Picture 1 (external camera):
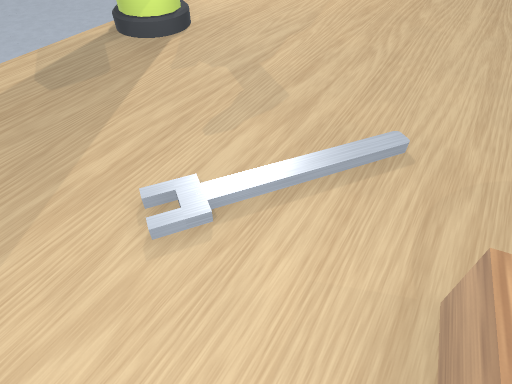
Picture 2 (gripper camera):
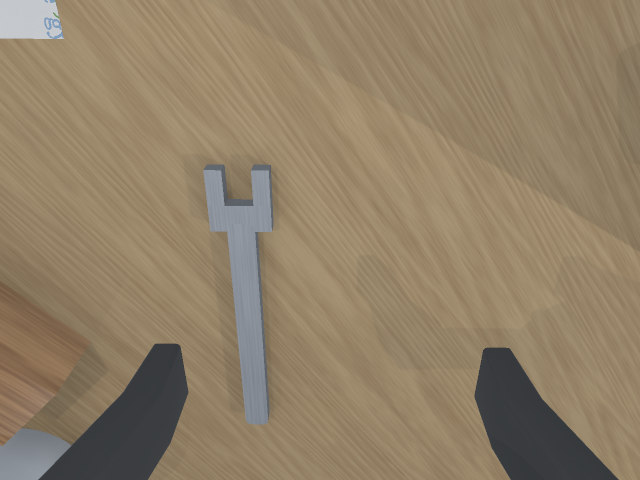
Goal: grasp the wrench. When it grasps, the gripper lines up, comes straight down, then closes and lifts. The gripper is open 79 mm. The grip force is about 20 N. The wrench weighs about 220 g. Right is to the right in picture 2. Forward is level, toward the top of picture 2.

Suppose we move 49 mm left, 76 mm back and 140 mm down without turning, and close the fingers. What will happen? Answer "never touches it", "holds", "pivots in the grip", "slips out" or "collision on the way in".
holds
